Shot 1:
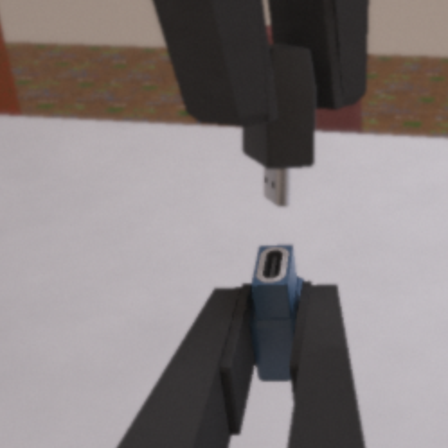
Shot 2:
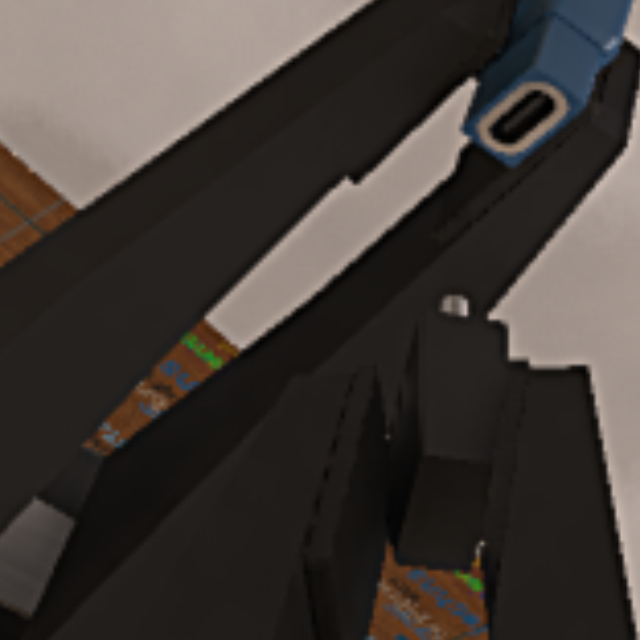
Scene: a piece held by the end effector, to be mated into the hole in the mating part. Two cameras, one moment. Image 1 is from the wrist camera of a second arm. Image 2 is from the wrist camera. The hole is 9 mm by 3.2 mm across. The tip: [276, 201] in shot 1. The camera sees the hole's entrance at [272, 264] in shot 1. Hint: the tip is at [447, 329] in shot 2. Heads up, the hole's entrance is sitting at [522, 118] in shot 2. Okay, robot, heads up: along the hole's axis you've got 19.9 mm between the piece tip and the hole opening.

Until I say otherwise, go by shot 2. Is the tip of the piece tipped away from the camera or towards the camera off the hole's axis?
Away

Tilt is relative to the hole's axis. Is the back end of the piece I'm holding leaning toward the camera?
Yes.

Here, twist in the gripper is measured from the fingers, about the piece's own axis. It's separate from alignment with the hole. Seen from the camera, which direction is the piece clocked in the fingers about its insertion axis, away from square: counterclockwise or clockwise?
clockwise

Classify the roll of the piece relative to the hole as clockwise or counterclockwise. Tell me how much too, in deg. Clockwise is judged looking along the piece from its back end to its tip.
25° counterclockwise

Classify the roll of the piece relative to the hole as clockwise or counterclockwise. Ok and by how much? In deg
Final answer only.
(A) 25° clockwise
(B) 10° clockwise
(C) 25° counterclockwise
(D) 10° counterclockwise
C

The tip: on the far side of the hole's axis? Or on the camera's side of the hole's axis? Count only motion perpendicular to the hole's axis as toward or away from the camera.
Far side

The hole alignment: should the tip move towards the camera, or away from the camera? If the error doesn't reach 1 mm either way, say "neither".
Towards

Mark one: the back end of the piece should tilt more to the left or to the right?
left

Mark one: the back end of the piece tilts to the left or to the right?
right
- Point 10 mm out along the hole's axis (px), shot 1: [267, 220]
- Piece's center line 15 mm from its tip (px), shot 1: [277, 111]
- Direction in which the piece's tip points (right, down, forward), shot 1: [-0.05, 0.97, 0.25]
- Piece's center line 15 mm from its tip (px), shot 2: [447, 433]
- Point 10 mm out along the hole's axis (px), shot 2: [498, 188]
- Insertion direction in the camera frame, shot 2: [0.14, -0.68, 0.72]
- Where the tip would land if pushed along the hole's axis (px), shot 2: [497, 184]
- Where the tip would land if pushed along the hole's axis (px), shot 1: [288, 294]
